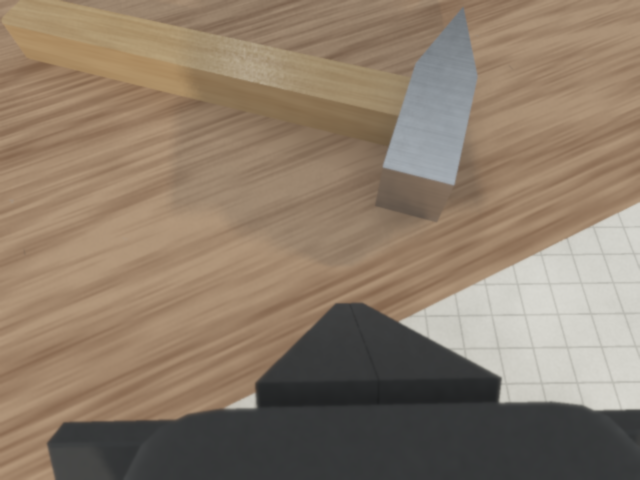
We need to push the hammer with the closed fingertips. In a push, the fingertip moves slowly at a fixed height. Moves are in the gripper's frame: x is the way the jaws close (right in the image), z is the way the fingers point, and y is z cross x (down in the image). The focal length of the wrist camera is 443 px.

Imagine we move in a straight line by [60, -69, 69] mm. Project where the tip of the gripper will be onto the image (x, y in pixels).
[479, 85]

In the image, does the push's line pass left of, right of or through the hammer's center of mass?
Right of it

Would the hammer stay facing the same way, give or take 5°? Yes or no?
No

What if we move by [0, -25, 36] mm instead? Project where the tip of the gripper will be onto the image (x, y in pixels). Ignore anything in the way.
[342, 208]

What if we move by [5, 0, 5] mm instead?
[363, 301]

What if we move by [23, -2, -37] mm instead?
[457, 363]

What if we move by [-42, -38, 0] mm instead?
[205, 191]

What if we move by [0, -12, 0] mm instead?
[349, 273]
